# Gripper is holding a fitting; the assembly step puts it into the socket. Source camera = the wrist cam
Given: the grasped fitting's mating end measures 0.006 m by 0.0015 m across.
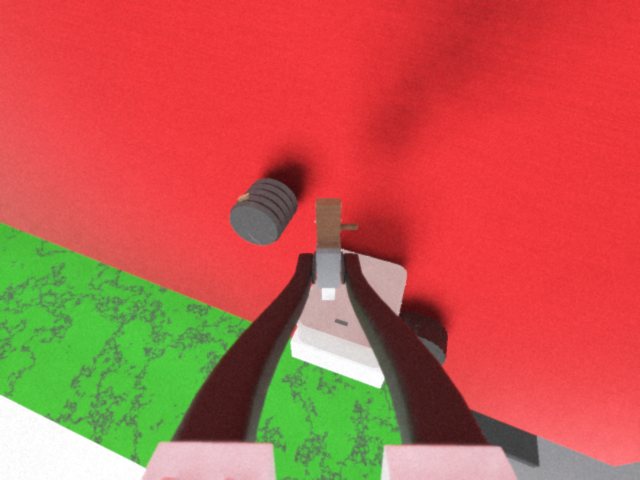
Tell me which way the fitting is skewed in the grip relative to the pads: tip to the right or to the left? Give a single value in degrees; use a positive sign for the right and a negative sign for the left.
0

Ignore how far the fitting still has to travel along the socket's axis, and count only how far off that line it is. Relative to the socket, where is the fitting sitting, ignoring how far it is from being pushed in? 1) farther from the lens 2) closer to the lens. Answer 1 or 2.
1

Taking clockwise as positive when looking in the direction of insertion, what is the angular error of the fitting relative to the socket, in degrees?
-19°

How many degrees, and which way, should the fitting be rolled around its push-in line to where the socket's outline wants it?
19° clockwise.

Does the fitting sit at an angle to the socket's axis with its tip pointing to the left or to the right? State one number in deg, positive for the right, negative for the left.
2

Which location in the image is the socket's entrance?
(341, 322)

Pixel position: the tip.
(328, 298)

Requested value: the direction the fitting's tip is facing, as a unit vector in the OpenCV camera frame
[0.01, 0.70, 0.72]

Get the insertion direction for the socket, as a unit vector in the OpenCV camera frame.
[-0.02, 0.69, 0.72]

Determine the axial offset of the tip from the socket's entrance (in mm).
17.8

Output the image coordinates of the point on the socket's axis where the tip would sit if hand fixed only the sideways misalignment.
(343, 302)

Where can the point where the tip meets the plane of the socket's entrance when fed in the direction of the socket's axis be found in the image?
(327, 318)
